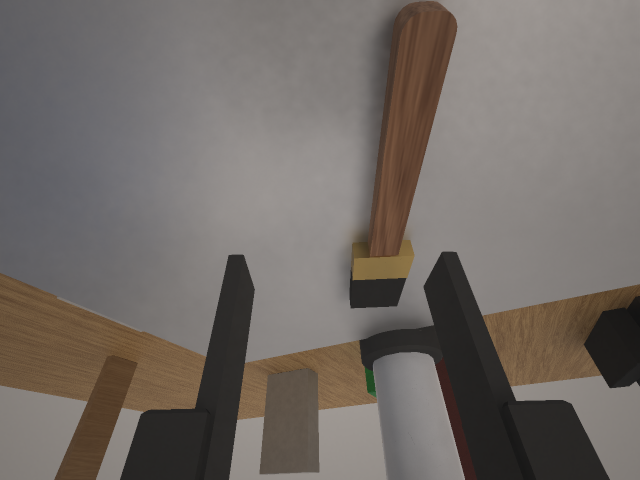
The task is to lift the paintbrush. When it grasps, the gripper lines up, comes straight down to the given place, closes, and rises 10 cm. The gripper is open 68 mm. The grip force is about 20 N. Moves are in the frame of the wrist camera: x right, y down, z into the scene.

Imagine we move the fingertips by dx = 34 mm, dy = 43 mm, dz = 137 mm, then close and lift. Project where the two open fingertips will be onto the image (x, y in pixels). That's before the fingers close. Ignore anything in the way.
(329, 304) and (409, 303)

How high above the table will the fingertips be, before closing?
7 mm

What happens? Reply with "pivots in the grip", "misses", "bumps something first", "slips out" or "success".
success

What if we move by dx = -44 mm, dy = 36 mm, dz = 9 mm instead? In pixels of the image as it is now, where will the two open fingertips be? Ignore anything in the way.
(147, 358) and (315, 354)

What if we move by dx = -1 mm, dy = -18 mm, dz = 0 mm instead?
(248, 223) and (428, 221)

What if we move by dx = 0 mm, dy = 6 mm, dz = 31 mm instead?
(265, 275) and (406, 273)

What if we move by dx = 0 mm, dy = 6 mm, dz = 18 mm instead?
(260, 280) and (415, 278)
